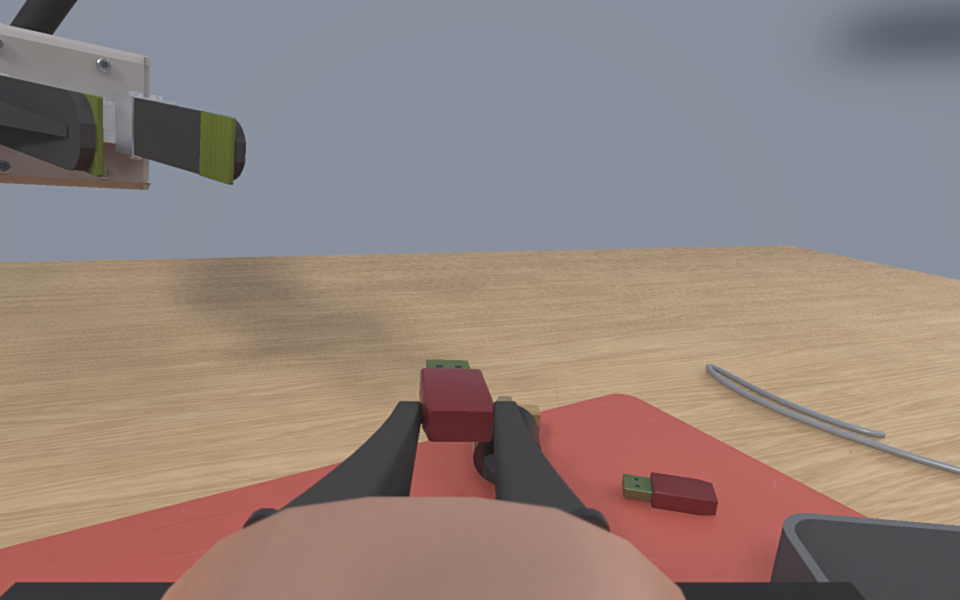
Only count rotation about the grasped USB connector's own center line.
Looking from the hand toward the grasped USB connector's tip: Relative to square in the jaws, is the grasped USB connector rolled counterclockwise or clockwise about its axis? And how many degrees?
Clockwise, 5 degrees
